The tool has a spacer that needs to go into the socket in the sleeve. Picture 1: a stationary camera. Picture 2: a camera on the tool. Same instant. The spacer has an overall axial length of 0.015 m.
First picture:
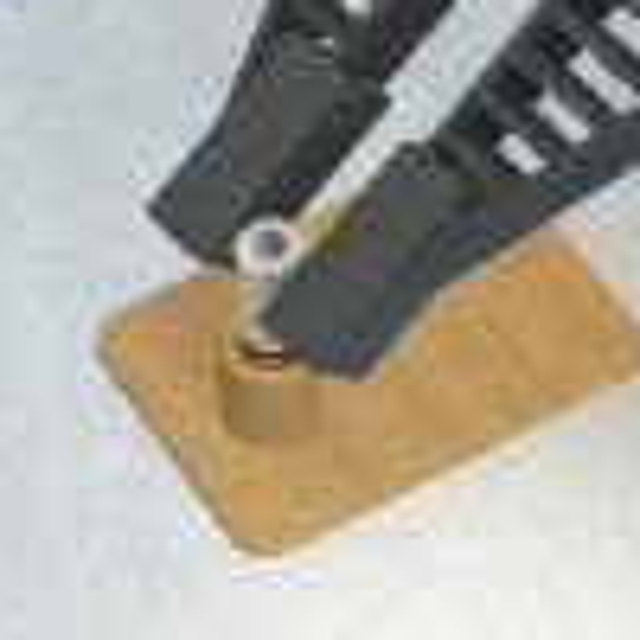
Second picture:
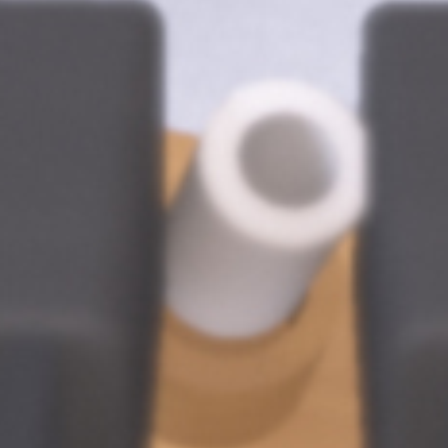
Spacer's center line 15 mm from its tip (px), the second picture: (288, 161)
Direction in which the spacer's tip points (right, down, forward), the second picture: [-0.21, 0.51, 0.84]
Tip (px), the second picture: (229, 261)
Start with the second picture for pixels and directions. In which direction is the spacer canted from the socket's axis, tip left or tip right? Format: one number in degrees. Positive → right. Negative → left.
-6.0
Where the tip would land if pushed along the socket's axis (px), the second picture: (225, 280)
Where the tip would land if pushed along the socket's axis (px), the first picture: (274, 340)
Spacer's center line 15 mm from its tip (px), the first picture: (269, 246)
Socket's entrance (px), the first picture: (273, 340)
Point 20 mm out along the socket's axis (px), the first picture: (276, 246)
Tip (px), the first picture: (275, 324)
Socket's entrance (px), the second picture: (226, 277)
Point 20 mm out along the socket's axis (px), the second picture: (259, 139)
